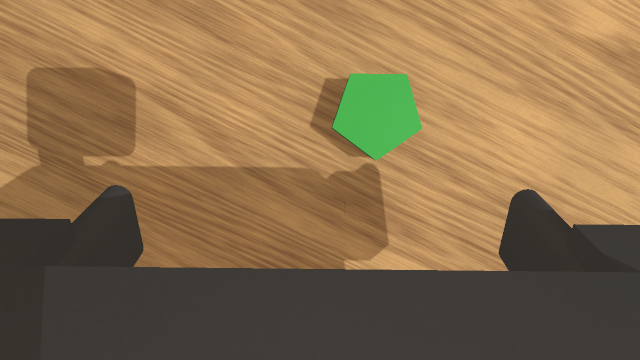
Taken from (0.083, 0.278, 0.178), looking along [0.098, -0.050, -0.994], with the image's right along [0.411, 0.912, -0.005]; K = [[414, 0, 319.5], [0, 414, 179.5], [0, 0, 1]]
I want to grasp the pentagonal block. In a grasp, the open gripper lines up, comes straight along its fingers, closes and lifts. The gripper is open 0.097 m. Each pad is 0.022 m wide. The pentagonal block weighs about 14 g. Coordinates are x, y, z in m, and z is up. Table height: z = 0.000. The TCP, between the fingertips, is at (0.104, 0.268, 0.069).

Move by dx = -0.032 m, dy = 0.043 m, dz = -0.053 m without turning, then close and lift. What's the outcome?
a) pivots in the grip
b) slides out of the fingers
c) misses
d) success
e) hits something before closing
d

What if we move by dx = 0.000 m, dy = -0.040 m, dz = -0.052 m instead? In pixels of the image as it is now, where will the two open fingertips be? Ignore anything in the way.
(107, 232) and (351, 234)

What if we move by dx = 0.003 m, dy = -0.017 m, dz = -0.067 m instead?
(177, 208) and (401, 210)

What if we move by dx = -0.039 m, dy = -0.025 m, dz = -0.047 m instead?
(89, 125) and (347, 128)
